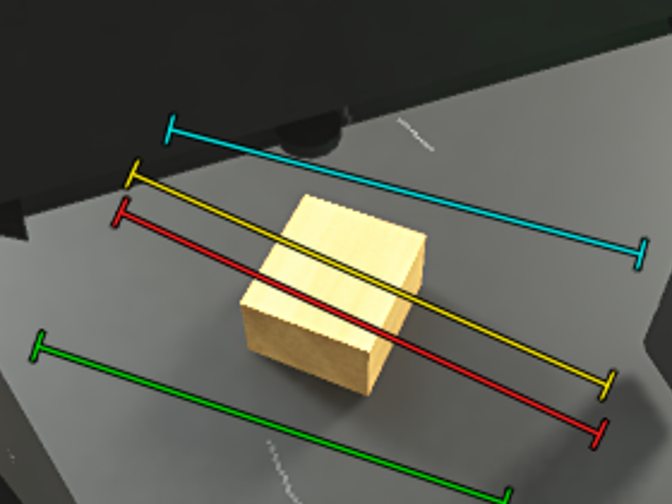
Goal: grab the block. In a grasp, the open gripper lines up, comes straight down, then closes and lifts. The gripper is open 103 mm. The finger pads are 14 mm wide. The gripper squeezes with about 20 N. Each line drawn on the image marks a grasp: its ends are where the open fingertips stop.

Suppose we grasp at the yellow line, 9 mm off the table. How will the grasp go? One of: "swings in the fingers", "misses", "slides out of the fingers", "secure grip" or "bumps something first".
secure grip
